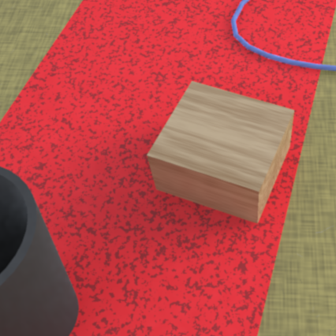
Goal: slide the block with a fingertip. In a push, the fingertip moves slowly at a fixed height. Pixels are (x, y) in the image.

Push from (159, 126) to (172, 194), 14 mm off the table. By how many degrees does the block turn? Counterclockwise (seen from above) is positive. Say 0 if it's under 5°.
28
